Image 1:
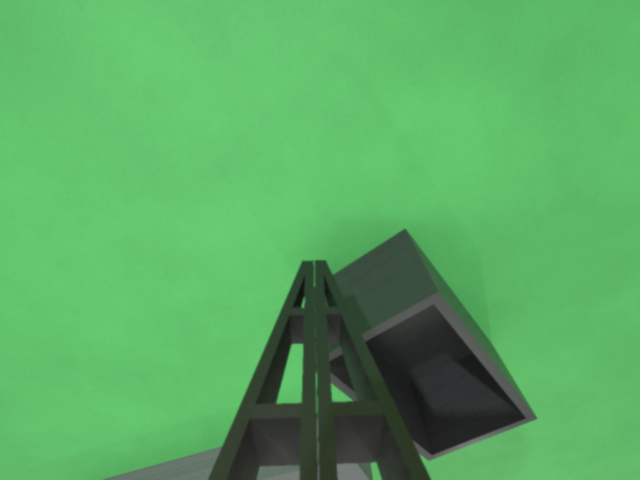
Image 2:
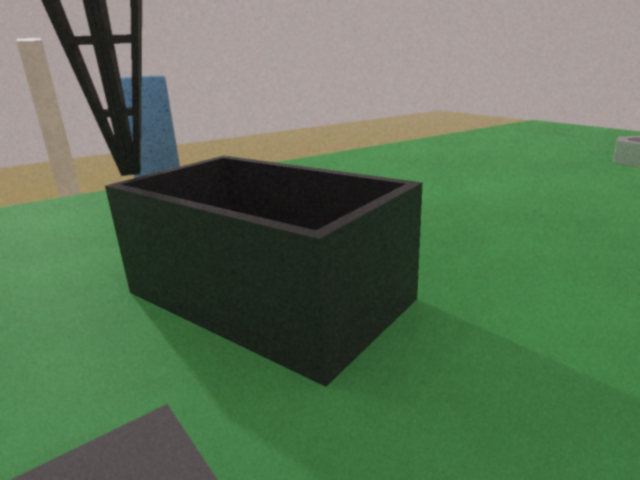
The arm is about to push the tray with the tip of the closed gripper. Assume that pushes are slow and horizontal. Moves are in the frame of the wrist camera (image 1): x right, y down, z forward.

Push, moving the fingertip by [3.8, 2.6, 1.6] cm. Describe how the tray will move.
It slides, and turns clockwise by about 10° (seen from above).

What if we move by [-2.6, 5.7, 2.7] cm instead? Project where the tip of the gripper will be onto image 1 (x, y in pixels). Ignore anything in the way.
[254, 394]

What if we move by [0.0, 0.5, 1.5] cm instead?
[314, 277]
